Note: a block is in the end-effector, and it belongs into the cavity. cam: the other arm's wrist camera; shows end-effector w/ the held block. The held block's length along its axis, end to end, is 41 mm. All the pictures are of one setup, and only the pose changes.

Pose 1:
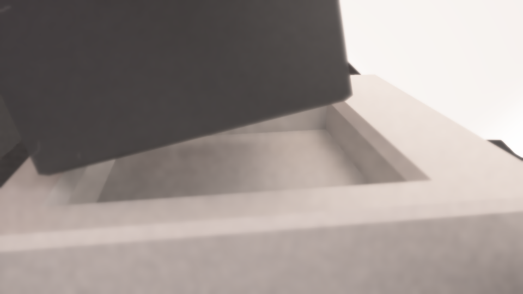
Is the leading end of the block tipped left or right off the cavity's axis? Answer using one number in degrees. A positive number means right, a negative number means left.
+12
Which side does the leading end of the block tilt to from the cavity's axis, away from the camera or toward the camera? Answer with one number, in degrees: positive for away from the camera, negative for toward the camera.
+2
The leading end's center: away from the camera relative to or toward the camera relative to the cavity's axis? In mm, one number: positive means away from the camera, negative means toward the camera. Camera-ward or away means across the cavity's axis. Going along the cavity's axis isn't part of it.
+1.0
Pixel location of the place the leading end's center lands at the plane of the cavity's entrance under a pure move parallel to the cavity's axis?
[199, 130]
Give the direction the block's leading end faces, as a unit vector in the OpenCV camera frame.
[0.21, 0.89, 0.40]
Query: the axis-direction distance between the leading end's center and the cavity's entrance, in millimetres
7.4 mm

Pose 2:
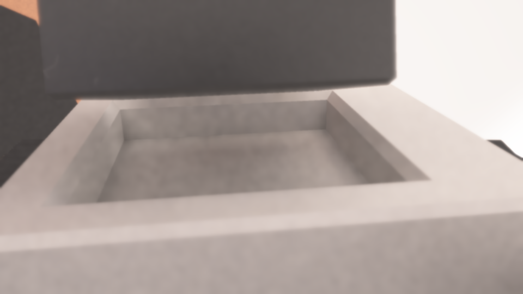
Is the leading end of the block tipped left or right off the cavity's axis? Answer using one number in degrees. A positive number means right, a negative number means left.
+1
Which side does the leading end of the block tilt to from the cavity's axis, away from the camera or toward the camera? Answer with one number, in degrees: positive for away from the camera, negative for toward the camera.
-15
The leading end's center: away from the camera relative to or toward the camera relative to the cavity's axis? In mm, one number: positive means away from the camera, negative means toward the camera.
-3.4
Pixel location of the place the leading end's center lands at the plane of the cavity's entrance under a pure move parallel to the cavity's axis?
[225, 136]
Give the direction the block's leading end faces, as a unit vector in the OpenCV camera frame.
[0.05, 0.99, 0.11]
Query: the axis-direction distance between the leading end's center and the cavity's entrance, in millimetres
8.5 mm
